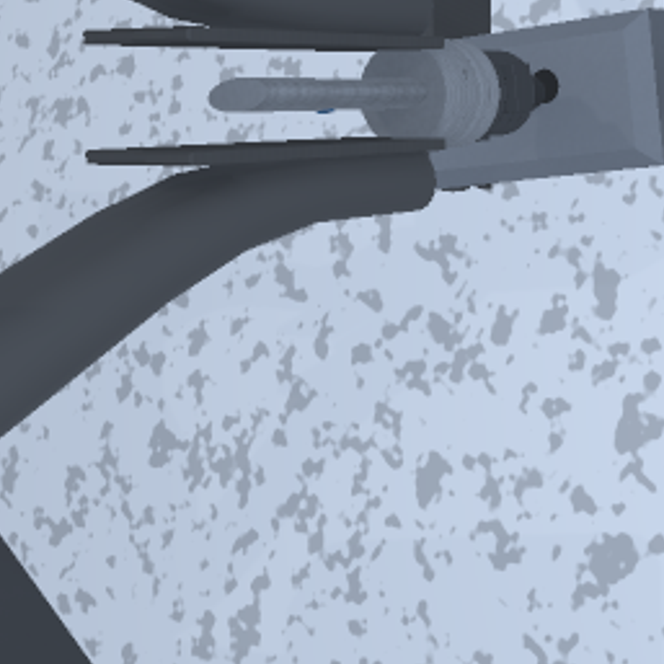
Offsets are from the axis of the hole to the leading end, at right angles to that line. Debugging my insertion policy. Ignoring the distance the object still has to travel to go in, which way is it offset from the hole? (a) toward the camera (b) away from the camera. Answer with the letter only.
b
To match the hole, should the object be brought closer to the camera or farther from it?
Closer
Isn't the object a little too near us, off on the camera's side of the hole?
No
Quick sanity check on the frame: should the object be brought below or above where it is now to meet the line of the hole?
Above
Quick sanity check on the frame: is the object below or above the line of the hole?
Below
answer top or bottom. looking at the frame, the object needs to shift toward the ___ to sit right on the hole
top
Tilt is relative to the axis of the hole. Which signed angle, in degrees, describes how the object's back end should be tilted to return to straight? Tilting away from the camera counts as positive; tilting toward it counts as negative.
+3°
